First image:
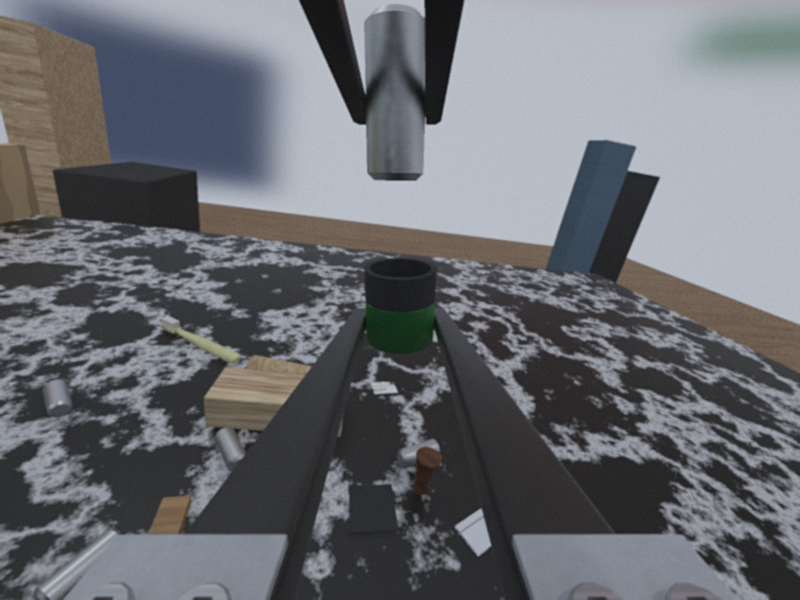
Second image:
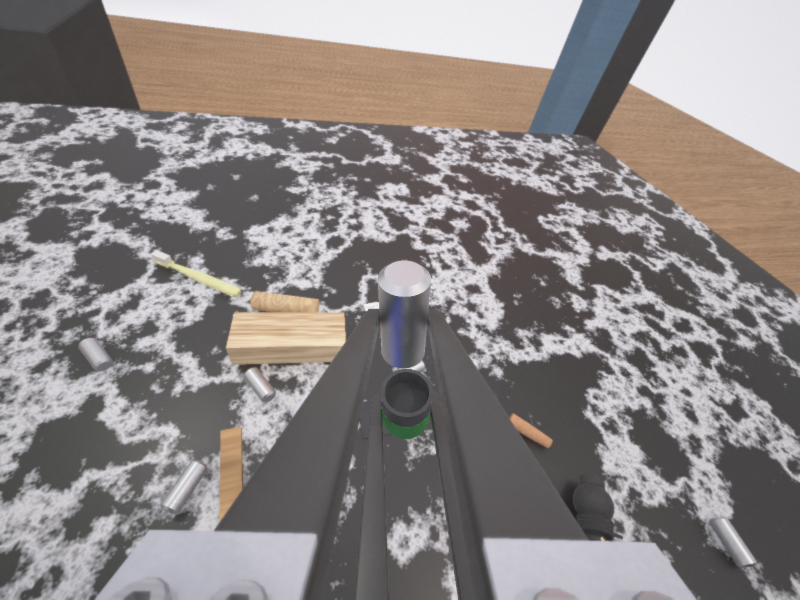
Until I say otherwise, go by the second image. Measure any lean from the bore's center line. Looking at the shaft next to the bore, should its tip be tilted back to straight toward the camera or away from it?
Its tip should be tilted back away from the camera.

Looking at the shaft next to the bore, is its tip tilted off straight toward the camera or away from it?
Its tip is tilted off toward the camera.

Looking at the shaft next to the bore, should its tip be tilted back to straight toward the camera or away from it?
Its tip should be tilted back away from the camera.

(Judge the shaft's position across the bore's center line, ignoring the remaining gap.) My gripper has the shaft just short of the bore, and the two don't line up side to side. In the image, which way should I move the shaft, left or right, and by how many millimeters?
Right, 2.0 mm

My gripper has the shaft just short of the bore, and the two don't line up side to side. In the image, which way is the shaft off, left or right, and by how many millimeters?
Left, 2.0 mm

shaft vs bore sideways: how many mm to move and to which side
2.0 mm, right

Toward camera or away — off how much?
2.4 mm away from the camera.
